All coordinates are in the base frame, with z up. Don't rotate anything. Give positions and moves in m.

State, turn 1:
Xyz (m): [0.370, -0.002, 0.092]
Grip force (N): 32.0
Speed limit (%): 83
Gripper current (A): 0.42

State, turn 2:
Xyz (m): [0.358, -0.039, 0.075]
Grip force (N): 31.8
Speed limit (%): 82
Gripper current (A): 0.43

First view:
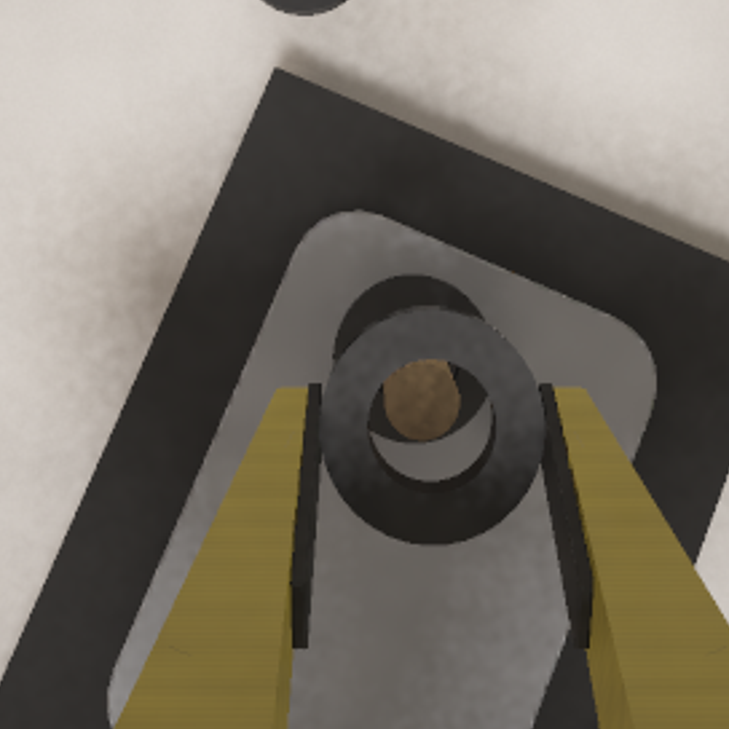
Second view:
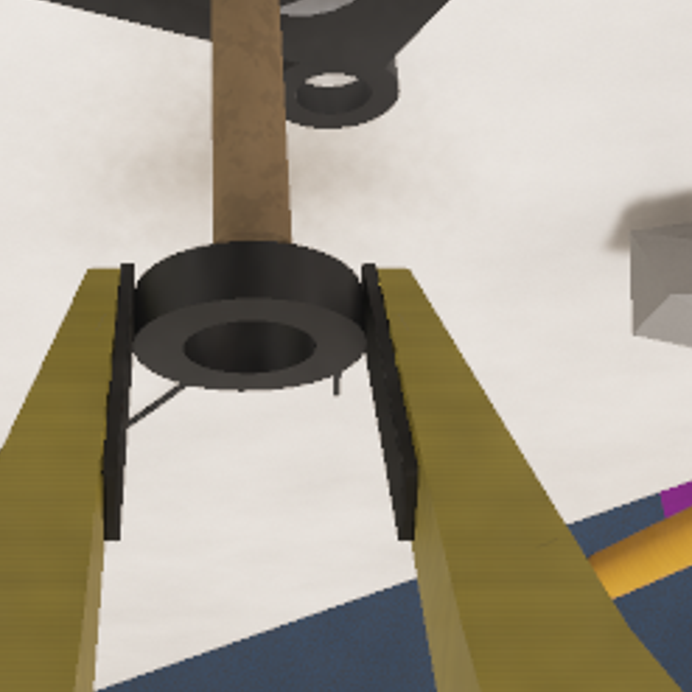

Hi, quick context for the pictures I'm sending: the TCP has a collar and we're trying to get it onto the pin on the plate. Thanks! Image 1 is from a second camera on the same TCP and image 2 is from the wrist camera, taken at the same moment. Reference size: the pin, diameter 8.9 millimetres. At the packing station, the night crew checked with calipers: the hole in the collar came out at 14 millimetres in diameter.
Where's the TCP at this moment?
[0.358, -0.039, 0.075]
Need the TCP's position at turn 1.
[0.370, -0.002, 0.092]
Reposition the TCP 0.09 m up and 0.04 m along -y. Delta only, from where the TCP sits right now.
[0.000, -0.040, 0.090]
